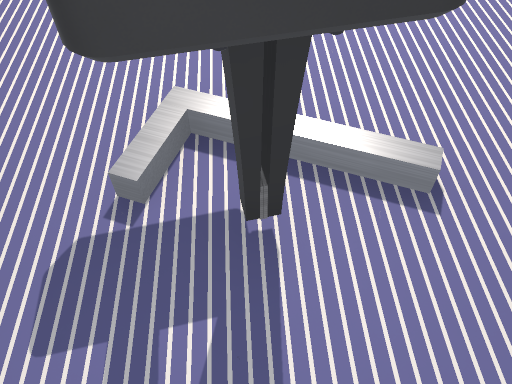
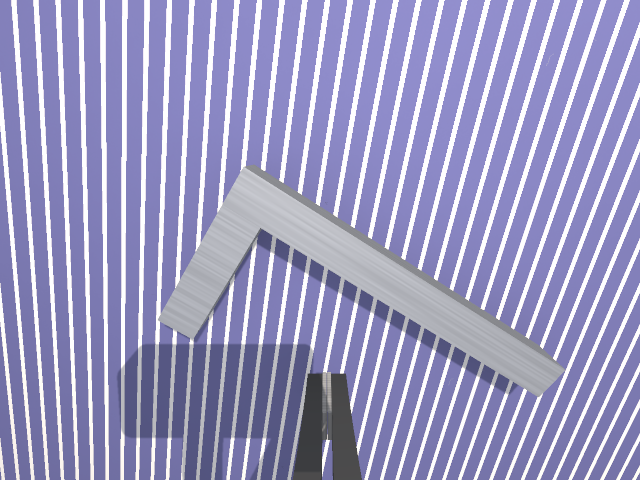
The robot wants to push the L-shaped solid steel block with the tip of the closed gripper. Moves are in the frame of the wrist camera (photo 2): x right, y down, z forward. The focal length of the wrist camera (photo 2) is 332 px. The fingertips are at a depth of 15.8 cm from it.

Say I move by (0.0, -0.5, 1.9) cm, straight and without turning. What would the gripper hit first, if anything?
The table

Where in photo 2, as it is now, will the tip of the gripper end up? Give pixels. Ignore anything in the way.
(326, 359)

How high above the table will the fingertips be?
-0.6 cm

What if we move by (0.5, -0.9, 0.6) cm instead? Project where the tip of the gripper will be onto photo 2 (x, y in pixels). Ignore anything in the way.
(335, 360)

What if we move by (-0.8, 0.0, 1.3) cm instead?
(310, 373)
